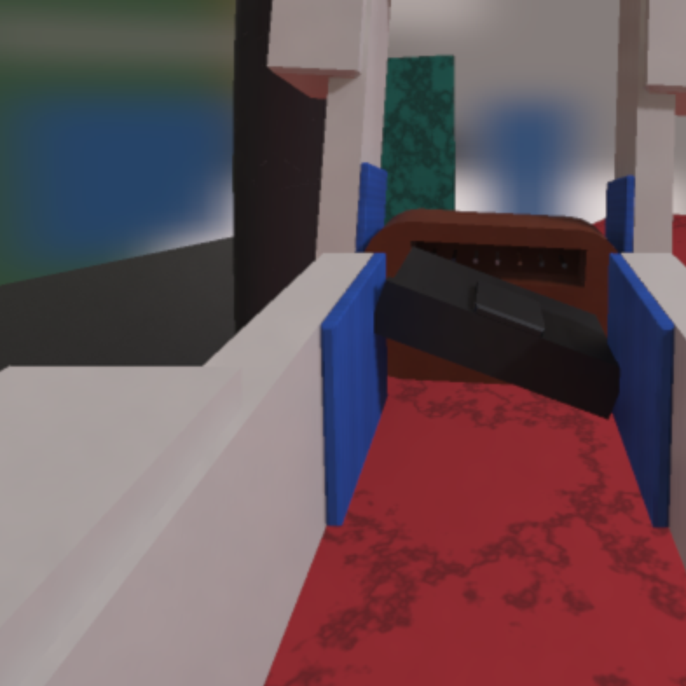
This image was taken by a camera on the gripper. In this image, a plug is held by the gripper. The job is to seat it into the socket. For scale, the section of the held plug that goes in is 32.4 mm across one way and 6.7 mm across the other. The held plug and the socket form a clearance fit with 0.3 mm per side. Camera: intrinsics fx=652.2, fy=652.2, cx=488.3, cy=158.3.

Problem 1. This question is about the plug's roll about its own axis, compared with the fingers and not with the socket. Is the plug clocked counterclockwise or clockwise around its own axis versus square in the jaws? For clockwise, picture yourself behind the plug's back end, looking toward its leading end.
clockwise
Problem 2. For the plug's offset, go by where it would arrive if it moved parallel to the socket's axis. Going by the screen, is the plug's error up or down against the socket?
The error is down on the screen.
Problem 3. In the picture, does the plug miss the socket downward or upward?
It misses downward in the picture.
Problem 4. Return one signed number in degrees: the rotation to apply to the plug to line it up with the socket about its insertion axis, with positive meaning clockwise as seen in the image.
-18
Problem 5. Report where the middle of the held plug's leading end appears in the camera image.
(497, 298)
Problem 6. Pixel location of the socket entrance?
(497, 264)
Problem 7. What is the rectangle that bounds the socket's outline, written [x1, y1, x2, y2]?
[408, 240, 587, 287]
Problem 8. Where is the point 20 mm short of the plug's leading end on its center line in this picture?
(497, 341)
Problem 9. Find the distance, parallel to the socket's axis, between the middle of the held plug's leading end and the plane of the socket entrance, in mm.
Unclear from nearly end-on: about 6 to 19 mm. A side view would help.
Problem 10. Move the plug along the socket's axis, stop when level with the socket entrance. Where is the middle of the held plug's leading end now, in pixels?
(497, 278)
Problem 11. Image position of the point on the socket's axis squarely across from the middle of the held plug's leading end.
(497, 283)
